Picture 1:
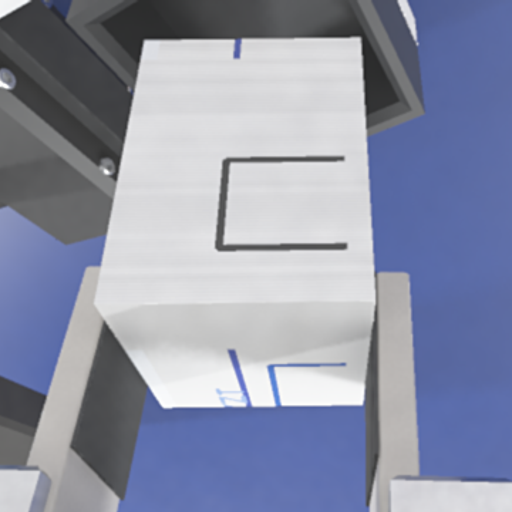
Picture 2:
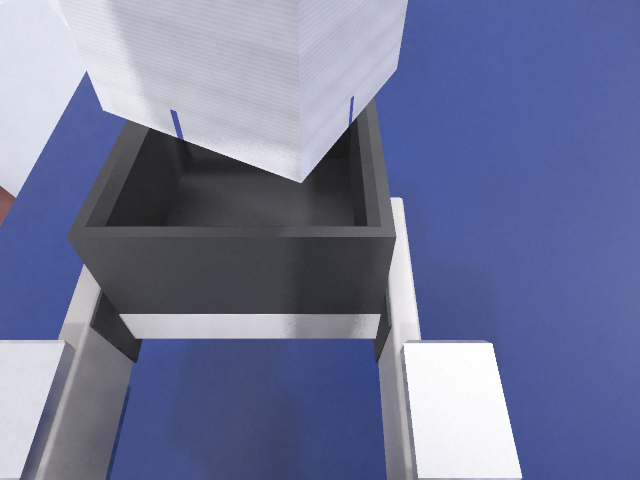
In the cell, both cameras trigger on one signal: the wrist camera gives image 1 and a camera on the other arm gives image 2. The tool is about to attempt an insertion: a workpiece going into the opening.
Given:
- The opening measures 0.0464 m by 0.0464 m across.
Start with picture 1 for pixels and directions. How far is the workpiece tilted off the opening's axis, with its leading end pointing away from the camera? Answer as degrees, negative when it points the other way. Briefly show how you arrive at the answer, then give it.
If it were straight, the workpiece would be seen about 42° from end-on
It's seen about 43° from end-on
Its rear end leans 43 - 42 = 1° further from the camera, so its leading end points nearer to the camera
=> -1

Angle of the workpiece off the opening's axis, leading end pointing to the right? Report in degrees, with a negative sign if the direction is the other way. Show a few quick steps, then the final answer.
Leading end at (263, 123)
50 mm back along its center line: (252, 332)
If it were straight, that would be at (249, 330)
The difference has a component of 3.4 px to the right
At about 5.88 px/mm, that's 3.4 / 5.88 = 0.6 mm
Its rear end leans asin(0.6 / 50) = 1° that way, so its leading end points to the left
=> -1

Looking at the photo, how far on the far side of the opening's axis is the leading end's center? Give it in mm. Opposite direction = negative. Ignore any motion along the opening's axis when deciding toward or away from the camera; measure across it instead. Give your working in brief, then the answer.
Picture 1: leading end at (263, 123), opening at (259, 71)
Picture 2: leading end at (260, 88), opening at (249, 138)
Let g be the gap along the axis, d the offset away from picture 1's camera, and s the offset to the right in picture 1
s ≈ 1.6 mm
In picture 1 it looks 9.9 mm out along the axis: 0.61 g + 0.79 d - 0.01 s = 9.9
In picture 2 it looks 8.7 mm out along the axis: 0.82 g - 0.43 d + 0.39 s = 8.7
Solving: g = 11.7 mm, d = 3.5 mm
=> 3.5

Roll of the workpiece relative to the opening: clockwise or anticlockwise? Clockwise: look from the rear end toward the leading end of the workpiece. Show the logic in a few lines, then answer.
Across its leading end, its midline runs from (170, 124) to (356, 122)
Matched to the opening, that would run from (189, 155) to (346, 86)
So it's rolled about 28° clockwise
=> Clockwise

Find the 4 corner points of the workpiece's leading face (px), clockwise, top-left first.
(144, 40), (360, 37), (353, 186), (189, 188)

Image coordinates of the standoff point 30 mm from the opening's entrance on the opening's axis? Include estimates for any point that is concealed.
(251, 176)

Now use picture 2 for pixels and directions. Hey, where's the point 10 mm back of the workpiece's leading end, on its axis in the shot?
(255, 33)

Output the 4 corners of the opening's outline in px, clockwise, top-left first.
(164, 81), (354, 81), (368, 218), (100, 218)

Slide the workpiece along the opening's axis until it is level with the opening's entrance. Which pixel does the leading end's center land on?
(266, 140)

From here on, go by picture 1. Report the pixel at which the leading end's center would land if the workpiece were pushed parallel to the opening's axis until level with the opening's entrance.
(265, 85)

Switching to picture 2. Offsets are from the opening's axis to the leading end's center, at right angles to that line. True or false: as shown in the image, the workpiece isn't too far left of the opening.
True
